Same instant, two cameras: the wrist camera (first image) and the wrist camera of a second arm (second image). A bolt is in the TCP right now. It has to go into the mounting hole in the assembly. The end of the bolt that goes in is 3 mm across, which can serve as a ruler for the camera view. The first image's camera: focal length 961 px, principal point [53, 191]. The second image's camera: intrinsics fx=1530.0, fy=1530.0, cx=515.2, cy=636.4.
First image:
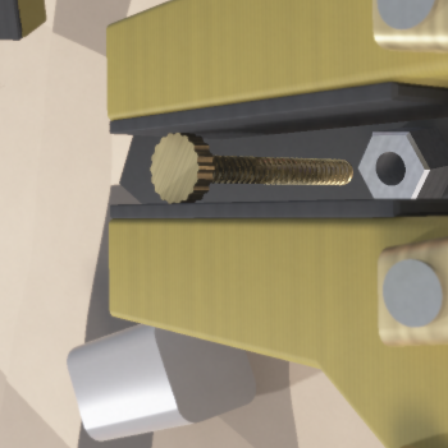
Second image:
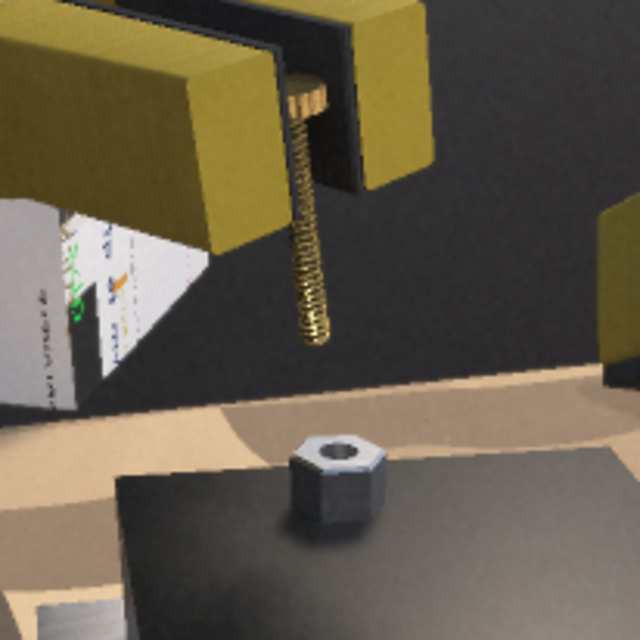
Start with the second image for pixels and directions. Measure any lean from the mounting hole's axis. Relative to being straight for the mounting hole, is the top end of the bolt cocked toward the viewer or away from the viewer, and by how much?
Toward the viewer, 6°
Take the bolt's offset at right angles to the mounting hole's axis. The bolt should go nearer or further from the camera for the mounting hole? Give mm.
Nearer, 1.1 mm.
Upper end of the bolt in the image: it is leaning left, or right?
left
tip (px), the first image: [343, 172]
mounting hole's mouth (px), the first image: [390, 168]
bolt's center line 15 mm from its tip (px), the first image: [250, 170]
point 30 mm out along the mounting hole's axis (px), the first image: [215, 203]
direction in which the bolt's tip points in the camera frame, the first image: [0.82, 0.00, 0.57]
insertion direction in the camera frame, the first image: [0.81, -0.14, 0.56]
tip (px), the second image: [315, 339]
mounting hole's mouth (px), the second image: [338, 451]
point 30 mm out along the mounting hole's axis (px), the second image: [339, 164]
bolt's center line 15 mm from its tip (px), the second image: [299, 197]
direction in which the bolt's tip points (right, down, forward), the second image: [0.03, 0.80, 0.60]
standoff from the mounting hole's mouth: 12.0 mm
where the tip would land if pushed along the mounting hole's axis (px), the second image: [315, 446]
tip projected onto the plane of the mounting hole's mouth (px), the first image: [406, 160]
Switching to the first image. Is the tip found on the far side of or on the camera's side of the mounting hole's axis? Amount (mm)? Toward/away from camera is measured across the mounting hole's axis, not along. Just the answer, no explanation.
2.6 mm to the camera's side
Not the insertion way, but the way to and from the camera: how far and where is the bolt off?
2.6 mm too close to the camera
